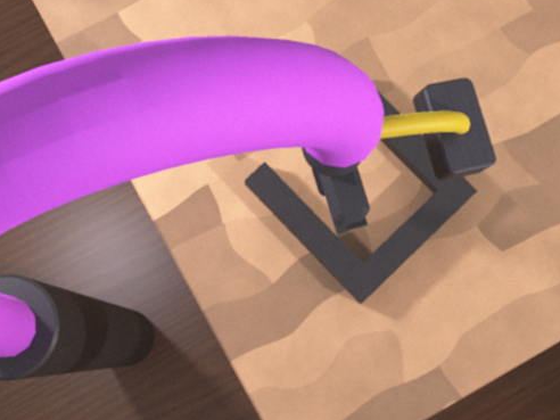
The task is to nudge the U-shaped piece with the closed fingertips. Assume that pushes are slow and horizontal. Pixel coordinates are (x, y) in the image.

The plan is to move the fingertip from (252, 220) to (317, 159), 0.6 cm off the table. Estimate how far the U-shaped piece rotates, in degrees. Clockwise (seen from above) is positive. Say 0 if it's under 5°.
26
